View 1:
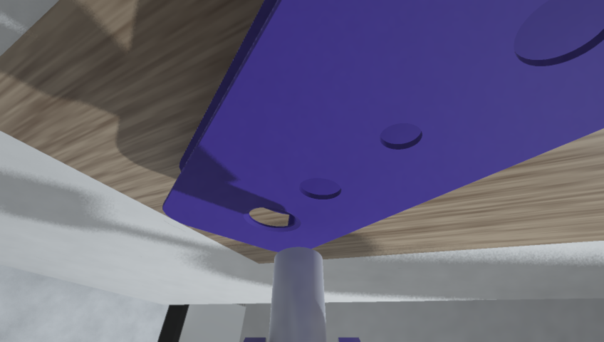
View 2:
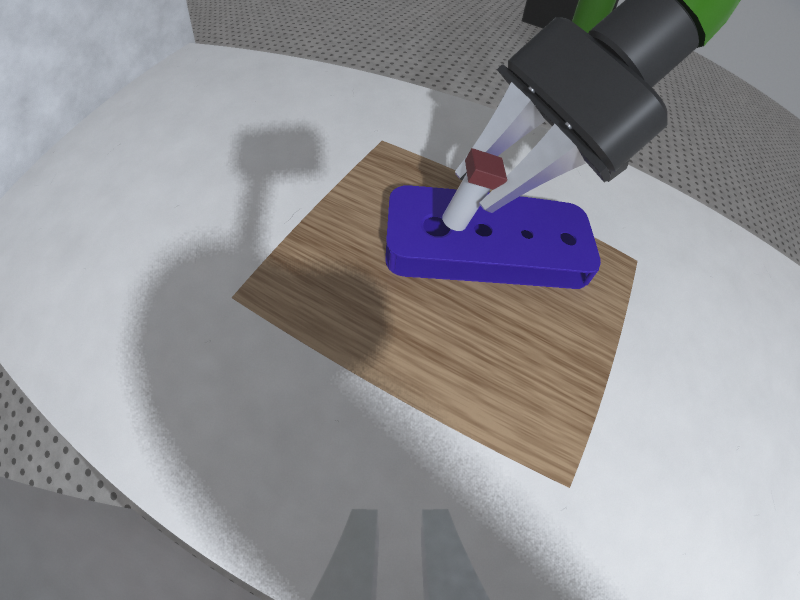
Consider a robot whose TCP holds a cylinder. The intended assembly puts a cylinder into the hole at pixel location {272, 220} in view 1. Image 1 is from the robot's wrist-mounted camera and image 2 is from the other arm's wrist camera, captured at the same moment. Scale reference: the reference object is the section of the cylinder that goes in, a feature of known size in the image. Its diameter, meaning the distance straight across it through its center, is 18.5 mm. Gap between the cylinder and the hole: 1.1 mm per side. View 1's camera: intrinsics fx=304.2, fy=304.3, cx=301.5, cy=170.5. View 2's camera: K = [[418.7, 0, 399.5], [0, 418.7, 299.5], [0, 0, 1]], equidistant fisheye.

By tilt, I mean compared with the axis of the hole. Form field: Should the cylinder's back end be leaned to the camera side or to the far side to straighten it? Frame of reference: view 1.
The back end should be leaned 13° to the far side.
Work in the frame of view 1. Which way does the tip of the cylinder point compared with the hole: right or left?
Left
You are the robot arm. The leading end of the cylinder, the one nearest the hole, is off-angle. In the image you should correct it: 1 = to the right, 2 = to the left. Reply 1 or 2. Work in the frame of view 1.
1
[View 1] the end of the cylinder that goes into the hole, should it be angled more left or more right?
right
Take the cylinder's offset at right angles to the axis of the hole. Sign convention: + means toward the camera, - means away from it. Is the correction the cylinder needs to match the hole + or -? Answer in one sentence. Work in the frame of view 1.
The correction is -.
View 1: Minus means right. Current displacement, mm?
-12.8 mm
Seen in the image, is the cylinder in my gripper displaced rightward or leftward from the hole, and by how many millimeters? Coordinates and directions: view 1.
Rightward, 12.8 mm
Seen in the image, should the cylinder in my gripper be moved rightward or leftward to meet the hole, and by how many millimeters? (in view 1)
Leftward, 12.8 mm
